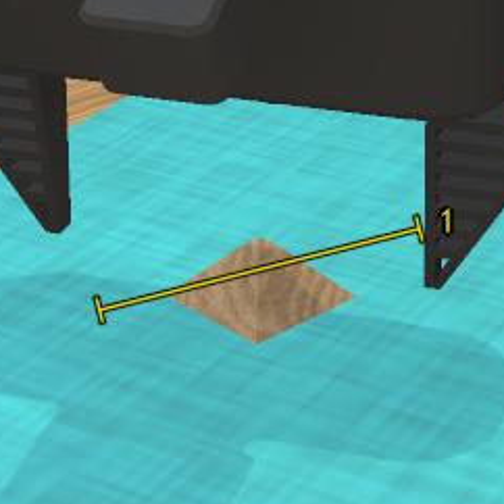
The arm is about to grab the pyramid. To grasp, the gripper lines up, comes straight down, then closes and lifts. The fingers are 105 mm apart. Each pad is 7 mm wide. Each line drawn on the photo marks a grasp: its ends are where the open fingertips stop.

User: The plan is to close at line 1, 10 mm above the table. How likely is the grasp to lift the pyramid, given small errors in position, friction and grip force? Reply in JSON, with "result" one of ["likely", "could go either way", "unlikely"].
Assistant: {"result": "unlikely"}
